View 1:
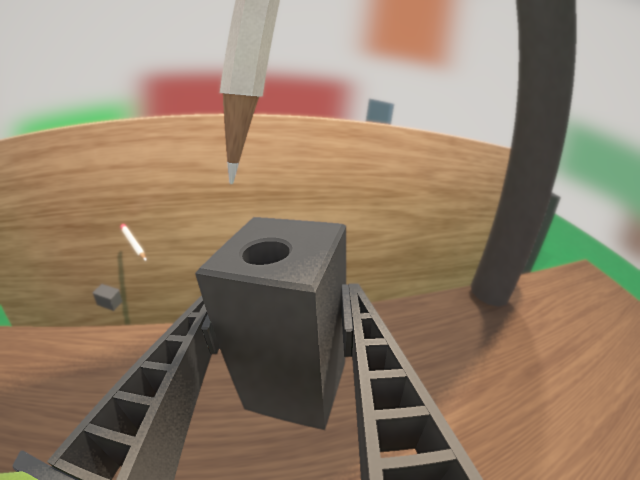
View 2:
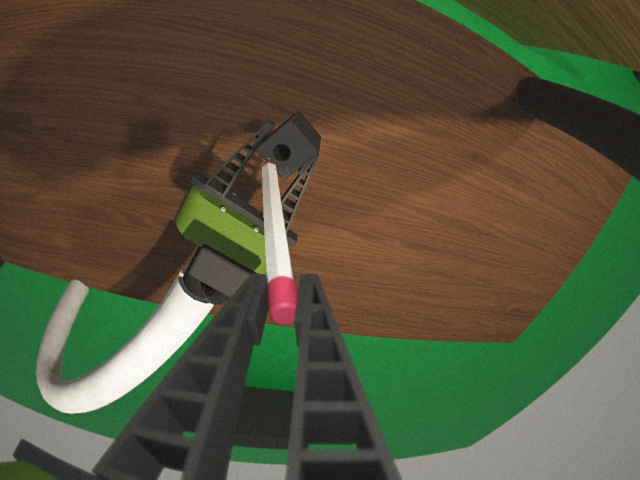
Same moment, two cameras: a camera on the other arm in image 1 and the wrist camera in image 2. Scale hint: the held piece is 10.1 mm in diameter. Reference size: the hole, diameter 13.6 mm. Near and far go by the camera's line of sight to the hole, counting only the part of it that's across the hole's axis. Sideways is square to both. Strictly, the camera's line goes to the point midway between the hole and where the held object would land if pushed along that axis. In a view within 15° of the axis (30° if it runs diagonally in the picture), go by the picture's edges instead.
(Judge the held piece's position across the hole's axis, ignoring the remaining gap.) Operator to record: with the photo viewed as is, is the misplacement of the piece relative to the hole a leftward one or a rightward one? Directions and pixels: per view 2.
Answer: Leftward
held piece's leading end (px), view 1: (231, 183)
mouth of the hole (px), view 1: (265, 250)
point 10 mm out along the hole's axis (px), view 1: (260, 217)
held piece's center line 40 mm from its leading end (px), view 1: (253, 20)
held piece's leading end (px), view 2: (268, 158)
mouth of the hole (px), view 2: (281, 153)
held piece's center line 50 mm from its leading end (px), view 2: (271, 187)
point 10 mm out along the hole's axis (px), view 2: (279, 156)
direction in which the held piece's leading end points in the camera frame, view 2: [-0.19, -0.57, 0.80]
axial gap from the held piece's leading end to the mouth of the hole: 20.7 mm
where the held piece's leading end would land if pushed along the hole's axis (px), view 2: (273, 151)
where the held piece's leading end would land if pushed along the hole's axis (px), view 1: (243, 255)
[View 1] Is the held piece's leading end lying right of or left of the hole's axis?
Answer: left
